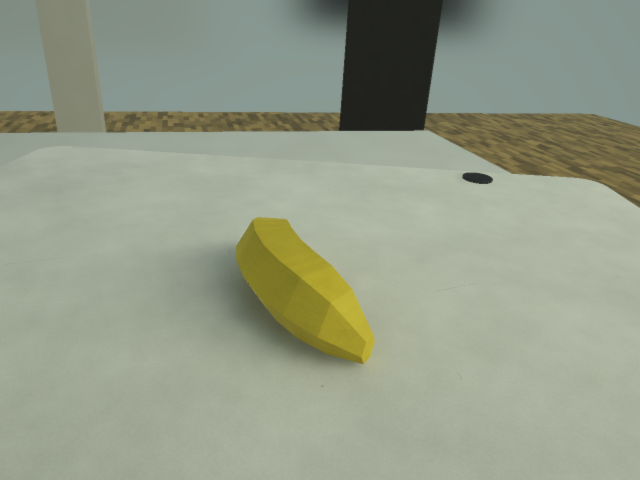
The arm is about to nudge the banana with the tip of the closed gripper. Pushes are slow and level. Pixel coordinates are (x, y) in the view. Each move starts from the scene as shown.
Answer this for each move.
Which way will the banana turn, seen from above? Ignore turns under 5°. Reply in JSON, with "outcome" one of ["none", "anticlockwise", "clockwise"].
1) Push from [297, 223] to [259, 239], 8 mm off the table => {"outcome": "anticlockwise"}
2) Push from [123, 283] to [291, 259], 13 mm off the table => {"outcome": "clockwise"}
